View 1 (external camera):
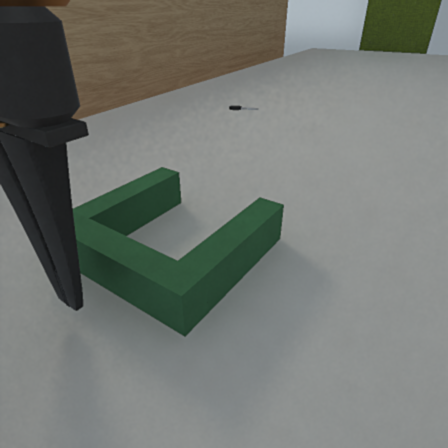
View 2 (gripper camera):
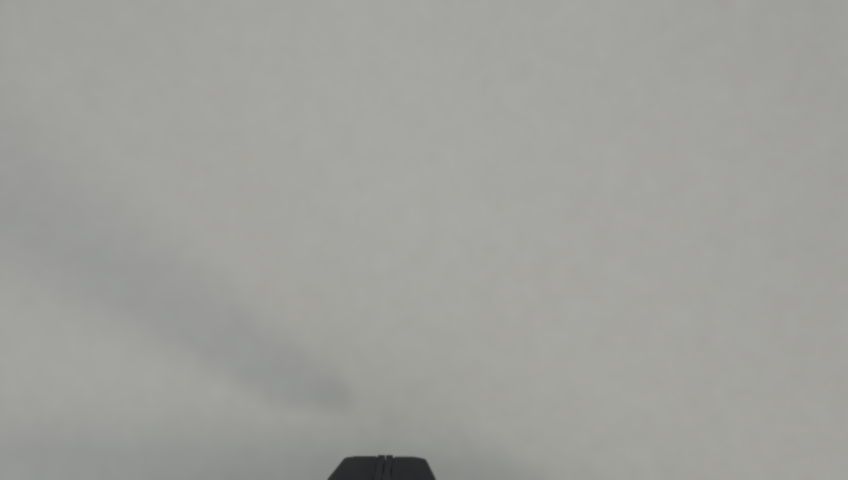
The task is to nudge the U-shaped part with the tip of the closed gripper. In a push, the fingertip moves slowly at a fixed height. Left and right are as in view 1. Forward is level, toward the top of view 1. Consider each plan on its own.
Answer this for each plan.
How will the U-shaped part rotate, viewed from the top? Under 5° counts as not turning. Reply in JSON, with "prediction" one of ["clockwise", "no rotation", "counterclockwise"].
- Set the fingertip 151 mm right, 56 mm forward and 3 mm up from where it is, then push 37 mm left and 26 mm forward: {"prediction": "counterclockwise"}
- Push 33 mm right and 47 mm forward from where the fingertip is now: {"prediction": "no rotation"}
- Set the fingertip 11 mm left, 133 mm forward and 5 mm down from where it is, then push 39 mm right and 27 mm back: {"prediction": "clockwise"}
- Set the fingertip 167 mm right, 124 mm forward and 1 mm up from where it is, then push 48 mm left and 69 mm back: {"prediction": "clockwise"}
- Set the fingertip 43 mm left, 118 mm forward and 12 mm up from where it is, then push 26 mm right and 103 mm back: {"prediction": "counterclockwise"}
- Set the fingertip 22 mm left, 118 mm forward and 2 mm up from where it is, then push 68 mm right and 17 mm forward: {"prediction": "clockwise"}
